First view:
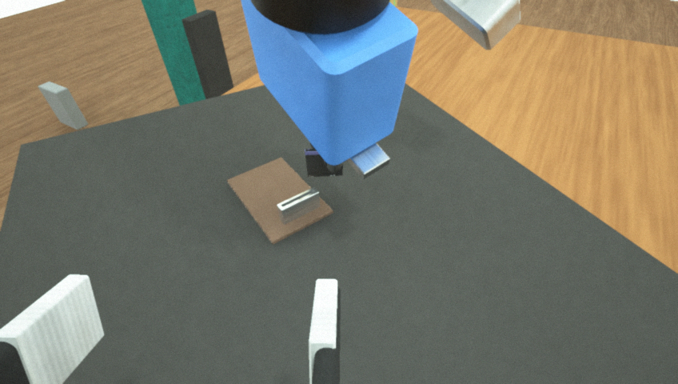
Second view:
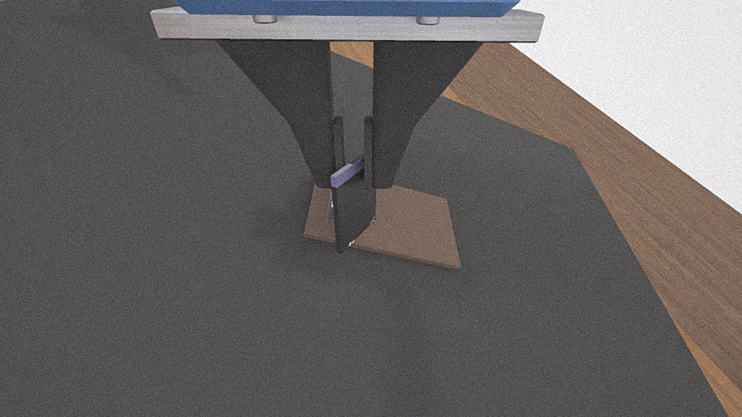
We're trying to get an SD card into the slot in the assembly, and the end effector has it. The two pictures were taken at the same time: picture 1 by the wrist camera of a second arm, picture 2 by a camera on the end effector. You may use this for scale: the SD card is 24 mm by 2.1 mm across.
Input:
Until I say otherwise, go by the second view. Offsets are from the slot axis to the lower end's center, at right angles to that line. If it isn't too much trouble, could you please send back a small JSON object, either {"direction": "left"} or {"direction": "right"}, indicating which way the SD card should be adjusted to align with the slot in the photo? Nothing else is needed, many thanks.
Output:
{"direction": "left"}
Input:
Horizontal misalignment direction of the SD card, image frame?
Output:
right
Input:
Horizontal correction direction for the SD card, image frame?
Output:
left
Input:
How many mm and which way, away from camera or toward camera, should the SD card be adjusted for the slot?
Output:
24.3 mm away from the camera.
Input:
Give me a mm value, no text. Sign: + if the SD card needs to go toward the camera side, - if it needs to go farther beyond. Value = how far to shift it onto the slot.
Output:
-24.3
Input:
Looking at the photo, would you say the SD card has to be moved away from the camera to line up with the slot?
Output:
Yes
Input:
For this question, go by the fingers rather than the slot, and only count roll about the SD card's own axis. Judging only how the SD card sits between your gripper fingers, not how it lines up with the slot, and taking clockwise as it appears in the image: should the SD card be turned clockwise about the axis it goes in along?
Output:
No
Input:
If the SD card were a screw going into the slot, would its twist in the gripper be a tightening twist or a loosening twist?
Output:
It would be a tightening twist of 32 degrees.
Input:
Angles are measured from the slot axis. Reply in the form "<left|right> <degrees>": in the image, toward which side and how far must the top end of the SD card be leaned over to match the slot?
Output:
right 19
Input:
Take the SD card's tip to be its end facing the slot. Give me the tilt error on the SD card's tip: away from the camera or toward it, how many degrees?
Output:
Toward the camera, 6°
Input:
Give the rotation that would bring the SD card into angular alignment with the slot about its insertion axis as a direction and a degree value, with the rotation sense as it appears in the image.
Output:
anticlockwise 32 deg
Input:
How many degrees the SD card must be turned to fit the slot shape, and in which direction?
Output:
32° counterclockwise
